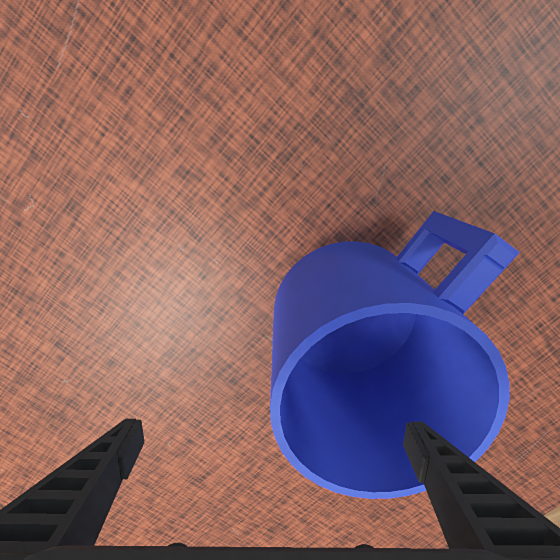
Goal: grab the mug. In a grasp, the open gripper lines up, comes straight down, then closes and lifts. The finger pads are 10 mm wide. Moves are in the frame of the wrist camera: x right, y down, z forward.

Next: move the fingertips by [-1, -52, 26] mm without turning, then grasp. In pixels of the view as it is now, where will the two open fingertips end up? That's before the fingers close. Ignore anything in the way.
[165, 272] and [378, 274]

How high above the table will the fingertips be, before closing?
53 mm

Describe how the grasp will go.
A finger hits the mug on the way in.

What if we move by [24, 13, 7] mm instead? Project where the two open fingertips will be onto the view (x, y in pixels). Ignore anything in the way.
[220, 460] and [466, 462]

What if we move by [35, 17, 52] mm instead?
[260, 418] and [439, 420]
